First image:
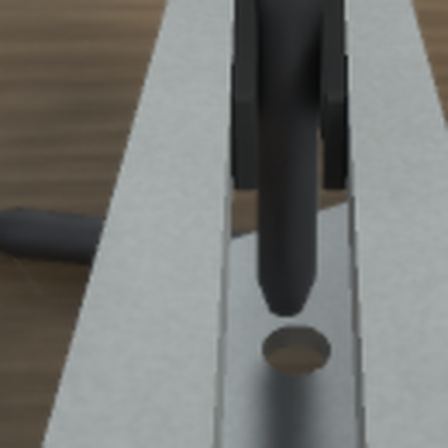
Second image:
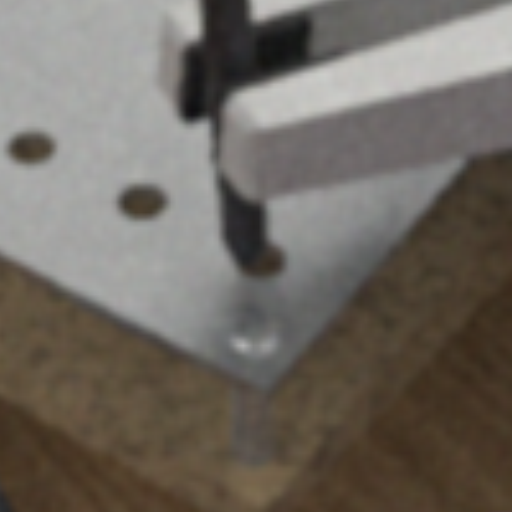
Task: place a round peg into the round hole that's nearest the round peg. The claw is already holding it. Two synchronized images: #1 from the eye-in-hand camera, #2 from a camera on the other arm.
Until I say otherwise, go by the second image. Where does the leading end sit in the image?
(246, 255)

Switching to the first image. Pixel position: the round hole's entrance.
(296, 349)

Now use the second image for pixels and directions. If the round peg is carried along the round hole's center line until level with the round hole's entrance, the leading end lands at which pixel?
(246, 272)

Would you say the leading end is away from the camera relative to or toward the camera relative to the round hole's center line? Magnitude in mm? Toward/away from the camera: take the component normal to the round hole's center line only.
toward, 2 mm

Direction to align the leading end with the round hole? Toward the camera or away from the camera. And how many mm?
away, 2 mm

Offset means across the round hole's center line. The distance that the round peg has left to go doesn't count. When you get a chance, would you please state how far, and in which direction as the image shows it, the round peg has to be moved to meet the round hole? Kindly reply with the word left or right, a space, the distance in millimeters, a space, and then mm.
right 2 mm

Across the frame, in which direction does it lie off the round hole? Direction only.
left

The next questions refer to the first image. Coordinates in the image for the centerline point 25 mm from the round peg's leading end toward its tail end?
(289, 61)

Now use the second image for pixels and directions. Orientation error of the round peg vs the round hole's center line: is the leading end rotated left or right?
right

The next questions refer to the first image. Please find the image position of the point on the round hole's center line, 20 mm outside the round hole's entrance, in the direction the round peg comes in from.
(300, 165)

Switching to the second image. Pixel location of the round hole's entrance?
(260, 259)

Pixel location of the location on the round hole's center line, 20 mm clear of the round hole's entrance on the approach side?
(262, 134)

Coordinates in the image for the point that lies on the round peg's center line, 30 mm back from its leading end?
(230, 65)

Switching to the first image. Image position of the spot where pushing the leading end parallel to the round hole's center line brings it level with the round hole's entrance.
(285, 330)

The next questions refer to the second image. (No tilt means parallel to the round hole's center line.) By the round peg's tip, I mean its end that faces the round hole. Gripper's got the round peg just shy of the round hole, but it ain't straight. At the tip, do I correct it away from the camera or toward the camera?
Toward

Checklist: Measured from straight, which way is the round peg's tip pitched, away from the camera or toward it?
The tip is pitched 2° away from the camera.

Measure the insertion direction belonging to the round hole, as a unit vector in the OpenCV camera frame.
[0.05, 0.70, 0.71]

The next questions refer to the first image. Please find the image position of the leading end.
(285, 305)
